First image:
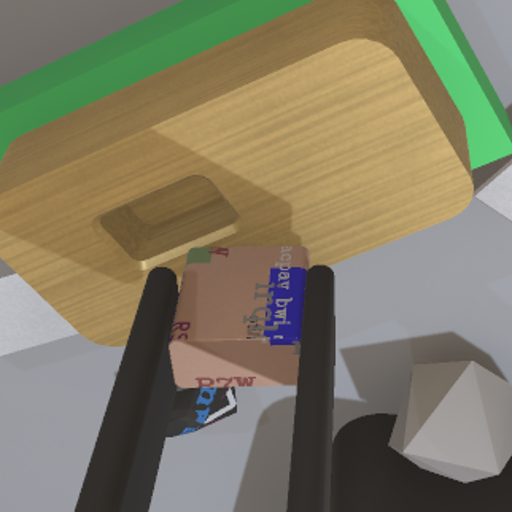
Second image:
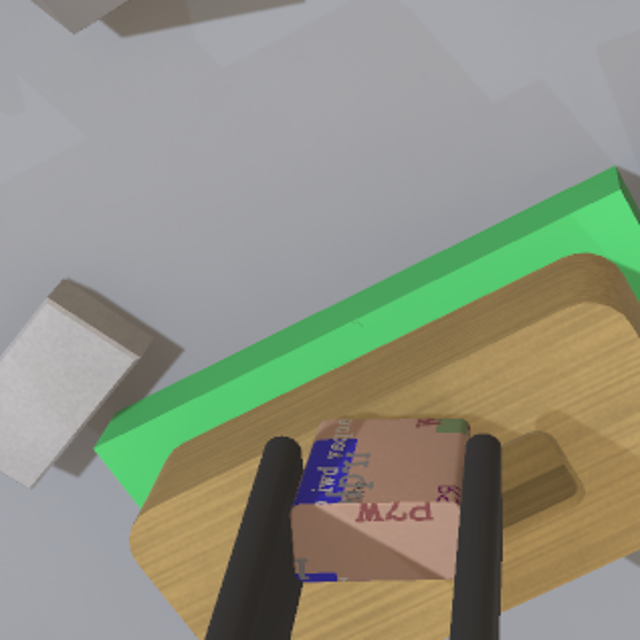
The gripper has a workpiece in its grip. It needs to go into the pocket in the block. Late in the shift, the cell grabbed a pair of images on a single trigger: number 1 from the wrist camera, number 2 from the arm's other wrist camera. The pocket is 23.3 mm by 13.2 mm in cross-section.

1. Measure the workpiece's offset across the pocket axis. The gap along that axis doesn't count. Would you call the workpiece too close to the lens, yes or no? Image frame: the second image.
Yes
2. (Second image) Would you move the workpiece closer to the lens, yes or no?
No
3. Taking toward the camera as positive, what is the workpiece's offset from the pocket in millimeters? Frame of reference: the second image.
7.6 mm
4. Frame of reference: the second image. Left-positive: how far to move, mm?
-16.0 mm
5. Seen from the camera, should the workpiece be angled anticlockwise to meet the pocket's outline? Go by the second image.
Yes
